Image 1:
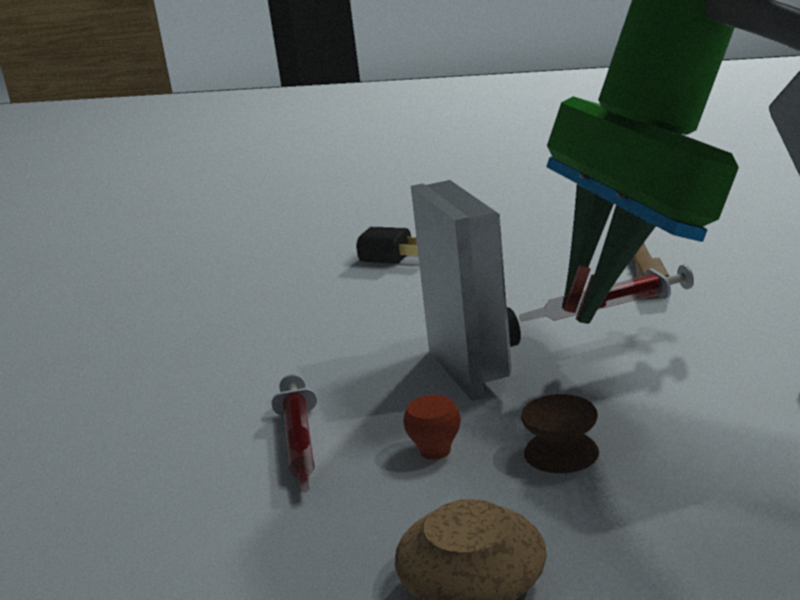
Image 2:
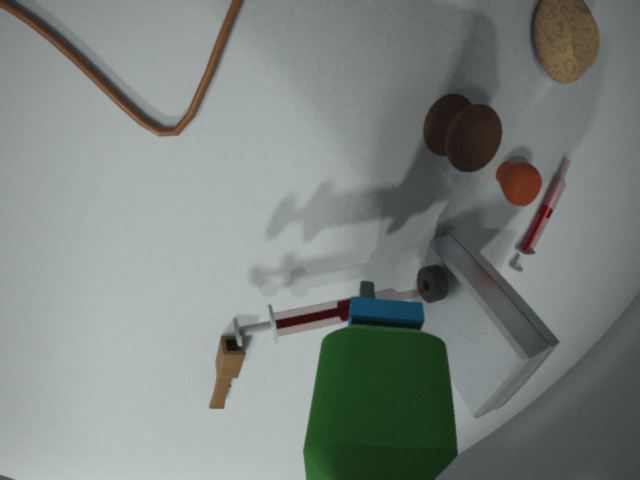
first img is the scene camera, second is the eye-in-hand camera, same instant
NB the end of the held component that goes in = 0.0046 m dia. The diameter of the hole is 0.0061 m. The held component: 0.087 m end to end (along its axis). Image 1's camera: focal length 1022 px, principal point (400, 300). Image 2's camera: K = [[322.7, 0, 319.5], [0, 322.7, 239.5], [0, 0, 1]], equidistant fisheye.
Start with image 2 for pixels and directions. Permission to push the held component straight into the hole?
Not yet. Move the held component 2 mm toward the top of the picture and 2 mm away from the viewer. Then slide it straight in.
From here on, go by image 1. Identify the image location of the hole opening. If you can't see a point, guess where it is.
(513, 326)
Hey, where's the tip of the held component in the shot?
(520, 318)
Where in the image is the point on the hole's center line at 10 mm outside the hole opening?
(533, 321)
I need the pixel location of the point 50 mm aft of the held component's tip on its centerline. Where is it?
(617, 293)
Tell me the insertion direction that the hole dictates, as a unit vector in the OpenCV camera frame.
[-0.94, 0.22, -0.25]
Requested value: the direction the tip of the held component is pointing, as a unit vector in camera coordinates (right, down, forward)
[-0.94, 0.22, -0.25]
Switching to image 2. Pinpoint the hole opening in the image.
(425, 285)
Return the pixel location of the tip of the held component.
(422, 291)
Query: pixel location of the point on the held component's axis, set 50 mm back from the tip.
(321, 315)
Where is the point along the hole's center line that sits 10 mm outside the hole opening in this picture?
(408, 289)
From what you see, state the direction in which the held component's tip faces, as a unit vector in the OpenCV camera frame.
[0.96, -0.16, 0.24]
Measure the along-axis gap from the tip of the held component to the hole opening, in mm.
4 mm
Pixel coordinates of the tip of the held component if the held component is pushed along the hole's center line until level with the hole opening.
(428, 289)
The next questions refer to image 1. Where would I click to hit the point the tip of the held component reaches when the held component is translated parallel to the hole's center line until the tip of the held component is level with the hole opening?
(512, 319)
